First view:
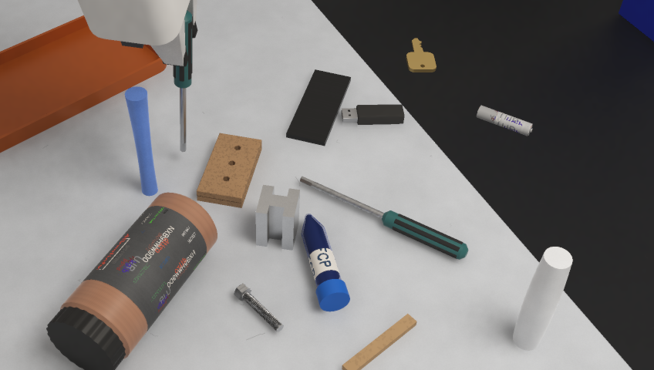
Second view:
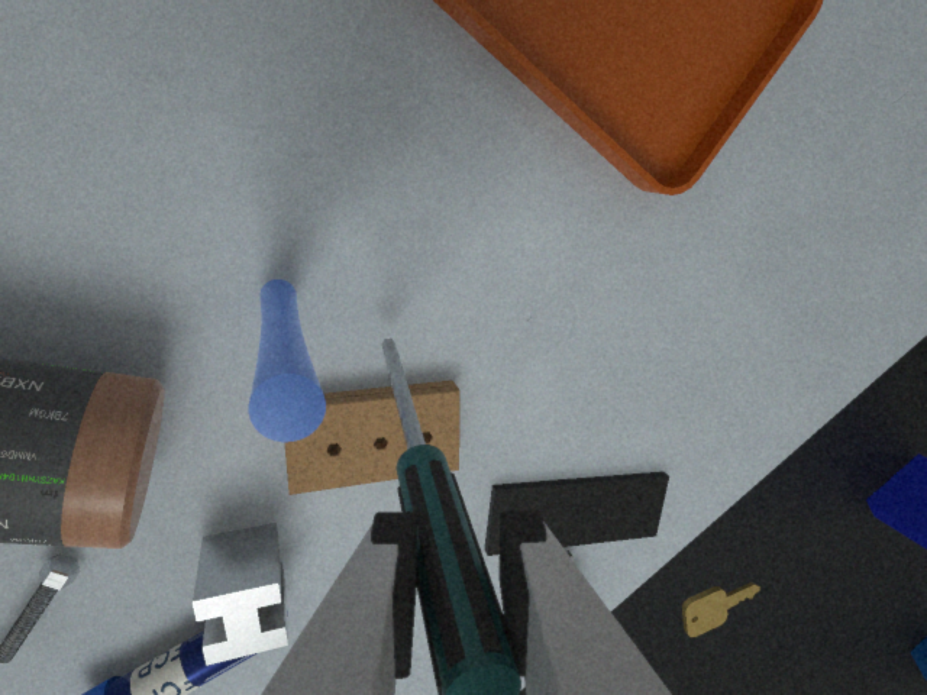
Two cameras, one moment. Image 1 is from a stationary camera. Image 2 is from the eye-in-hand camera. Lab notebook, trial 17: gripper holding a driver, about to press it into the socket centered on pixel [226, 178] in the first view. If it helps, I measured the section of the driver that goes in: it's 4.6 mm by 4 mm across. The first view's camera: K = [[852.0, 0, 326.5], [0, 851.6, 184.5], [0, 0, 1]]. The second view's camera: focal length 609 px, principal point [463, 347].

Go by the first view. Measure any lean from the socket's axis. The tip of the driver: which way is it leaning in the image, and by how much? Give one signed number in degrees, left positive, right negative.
4°
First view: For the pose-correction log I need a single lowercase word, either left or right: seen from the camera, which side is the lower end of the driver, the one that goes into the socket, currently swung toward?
left
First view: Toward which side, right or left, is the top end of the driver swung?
right
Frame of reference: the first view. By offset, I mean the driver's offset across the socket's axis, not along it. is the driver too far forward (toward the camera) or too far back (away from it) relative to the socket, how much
too far back, 31.1 mm
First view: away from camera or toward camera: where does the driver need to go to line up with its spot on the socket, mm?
toward camera, 31.1 mm
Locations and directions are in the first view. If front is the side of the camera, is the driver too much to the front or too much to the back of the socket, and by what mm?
Too much to the back, 31.1 mm.
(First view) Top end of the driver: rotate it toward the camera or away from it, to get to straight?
Away
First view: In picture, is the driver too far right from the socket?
No
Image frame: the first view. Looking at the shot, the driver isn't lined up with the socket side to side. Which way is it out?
Left
